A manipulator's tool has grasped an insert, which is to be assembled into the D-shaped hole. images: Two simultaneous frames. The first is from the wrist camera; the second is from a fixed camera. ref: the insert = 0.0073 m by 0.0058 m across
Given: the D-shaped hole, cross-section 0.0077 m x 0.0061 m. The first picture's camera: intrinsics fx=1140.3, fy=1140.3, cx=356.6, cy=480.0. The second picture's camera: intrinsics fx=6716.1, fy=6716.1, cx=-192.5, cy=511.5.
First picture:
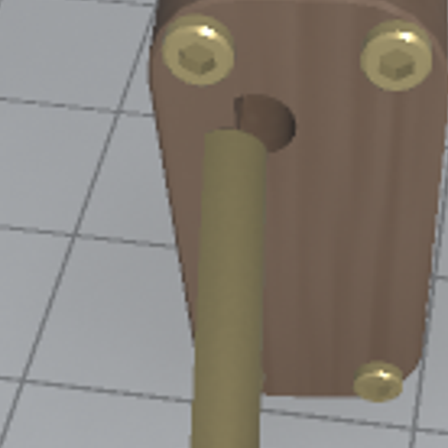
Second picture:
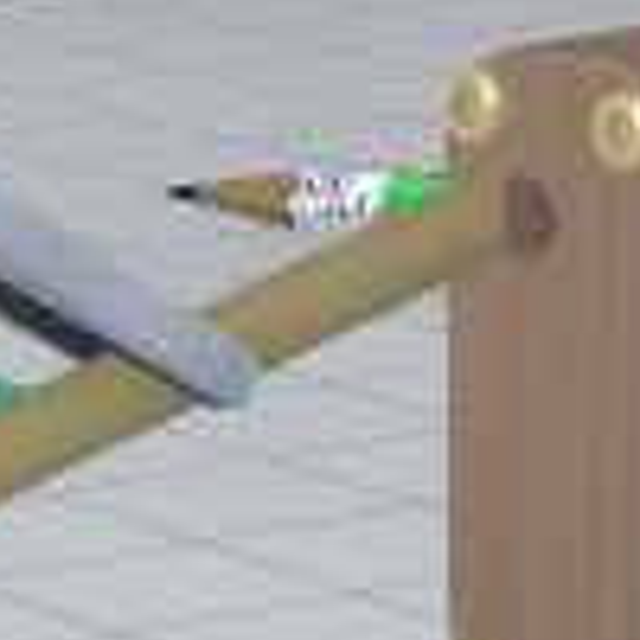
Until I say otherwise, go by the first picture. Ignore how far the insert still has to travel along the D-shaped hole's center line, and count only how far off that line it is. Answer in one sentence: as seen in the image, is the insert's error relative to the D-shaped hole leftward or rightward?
Its error is leftward.
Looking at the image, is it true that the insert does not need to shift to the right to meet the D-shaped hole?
No
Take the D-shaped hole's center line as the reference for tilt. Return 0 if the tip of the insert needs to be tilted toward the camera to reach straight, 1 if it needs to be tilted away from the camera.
1
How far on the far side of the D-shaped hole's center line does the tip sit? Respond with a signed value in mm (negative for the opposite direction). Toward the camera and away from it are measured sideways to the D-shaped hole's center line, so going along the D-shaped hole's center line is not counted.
0
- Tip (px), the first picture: (230, 148)
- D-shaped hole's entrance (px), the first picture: (258, 124)
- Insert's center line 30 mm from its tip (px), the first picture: (219, 432)
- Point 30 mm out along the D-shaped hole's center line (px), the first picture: (235, 366)
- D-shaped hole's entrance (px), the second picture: (524, 219)
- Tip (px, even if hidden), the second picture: (475, 221)
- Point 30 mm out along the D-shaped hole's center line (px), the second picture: (259, 268)
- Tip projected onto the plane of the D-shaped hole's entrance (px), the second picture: (504, 216)
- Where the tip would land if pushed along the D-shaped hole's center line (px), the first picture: (232, 124)
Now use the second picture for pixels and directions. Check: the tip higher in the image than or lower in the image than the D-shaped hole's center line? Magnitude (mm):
Higher, 1 mm
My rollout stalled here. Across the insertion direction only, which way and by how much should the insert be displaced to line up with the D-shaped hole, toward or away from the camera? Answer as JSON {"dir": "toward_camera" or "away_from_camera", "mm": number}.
{"dir": "toward_camera", "mm": 2}
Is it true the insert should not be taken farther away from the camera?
Yes
